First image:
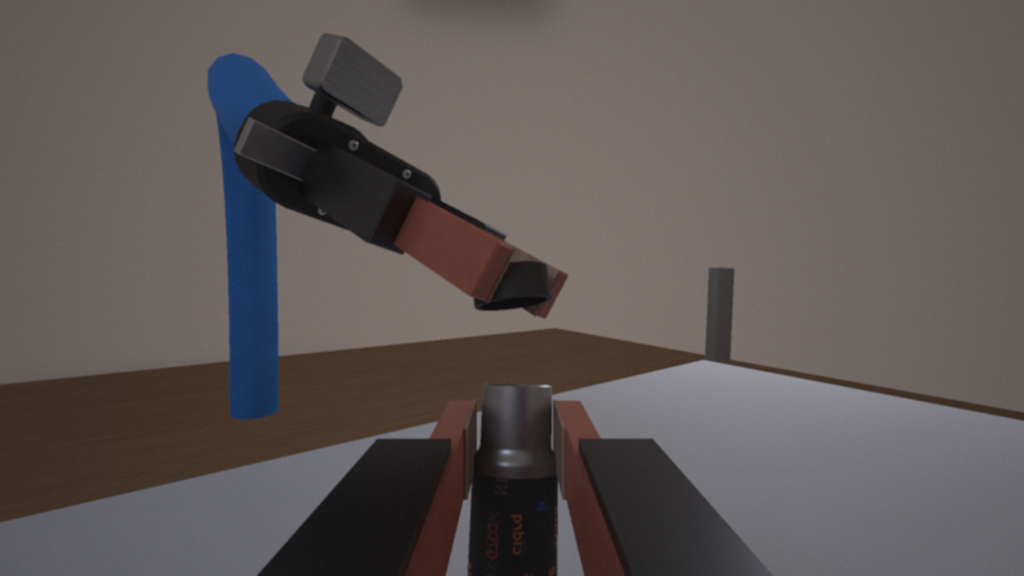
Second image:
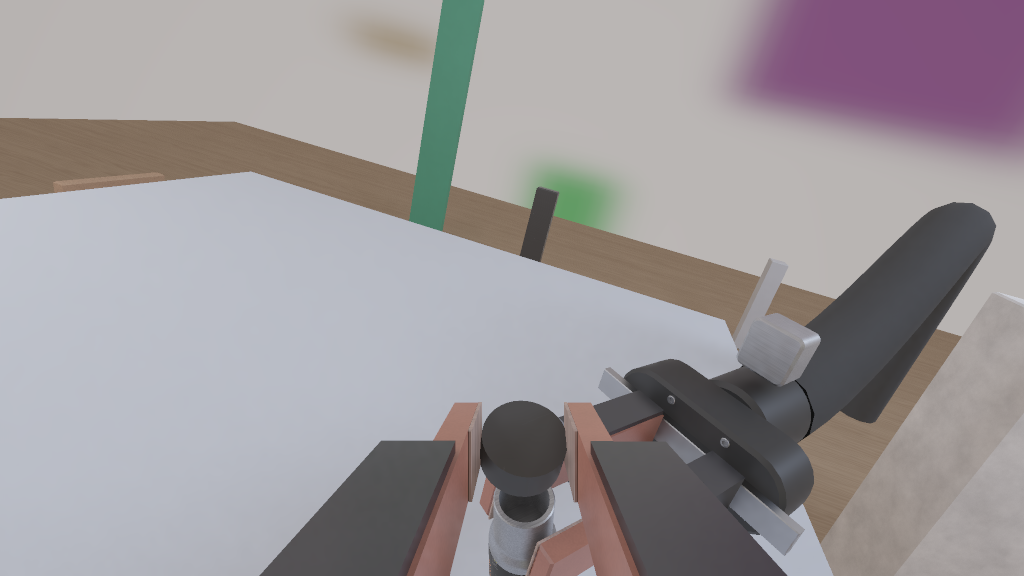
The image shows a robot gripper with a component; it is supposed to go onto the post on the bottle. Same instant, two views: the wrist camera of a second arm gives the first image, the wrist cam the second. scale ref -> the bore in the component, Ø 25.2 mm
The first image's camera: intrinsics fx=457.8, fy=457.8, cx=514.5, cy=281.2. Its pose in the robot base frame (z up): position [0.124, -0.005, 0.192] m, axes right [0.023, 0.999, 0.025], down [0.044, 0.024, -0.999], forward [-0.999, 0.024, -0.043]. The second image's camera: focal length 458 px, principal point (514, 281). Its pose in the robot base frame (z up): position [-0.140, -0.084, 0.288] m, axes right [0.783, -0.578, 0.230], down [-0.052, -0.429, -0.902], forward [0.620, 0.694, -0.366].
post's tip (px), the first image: (517, 384)
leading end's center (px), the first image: (513, 303)
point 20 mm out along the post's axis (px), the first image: (518, 326)
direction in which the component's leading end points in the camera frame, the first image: [0.13, 0.97, -0.20]
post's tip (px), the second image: (524, 498)
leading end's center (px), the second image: (520, 456)
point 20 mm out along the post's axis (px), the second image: (525, 463)
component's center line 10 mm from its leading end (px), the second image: (524, 439)
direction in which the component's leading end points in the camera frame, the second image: [-0.11, 0.79, 0.61]
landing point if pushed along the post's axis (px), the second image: (519, 507)
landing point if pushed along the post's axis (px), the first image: (511, 384)
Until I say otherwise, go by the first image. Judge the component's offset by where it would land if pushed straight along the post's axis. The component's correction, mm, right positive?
2.2 mm
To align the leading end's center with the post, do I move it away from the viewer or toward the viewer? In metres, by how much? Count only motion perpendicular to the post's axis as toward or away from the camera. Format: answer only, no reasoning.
toward, 0.0040 m
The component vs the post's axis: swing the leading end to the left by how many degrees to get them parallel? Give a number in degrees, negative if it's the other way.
9
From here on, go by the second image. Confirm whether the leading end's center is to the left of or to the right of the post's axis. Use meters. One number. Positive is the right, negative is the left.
-0.0019
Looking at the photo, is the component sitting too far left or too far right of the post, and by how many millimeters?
Too far left, 1.9 mm
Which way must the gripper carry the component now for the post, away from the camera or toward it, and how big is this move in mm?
Away from the camera, 4.1 mm.
